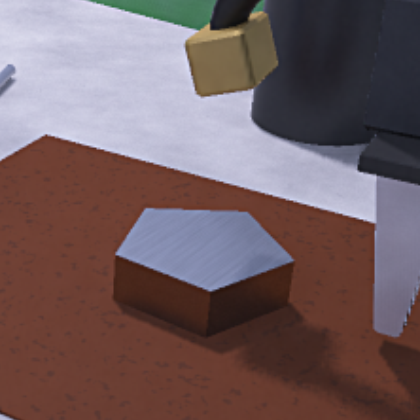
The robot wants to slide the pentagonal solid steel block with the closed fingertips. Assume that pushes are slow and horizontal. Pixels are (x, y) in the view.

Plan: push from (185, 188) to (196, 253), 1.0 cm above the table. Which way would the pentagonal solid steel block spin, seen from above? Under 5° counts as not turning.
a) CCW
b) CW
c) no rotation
c
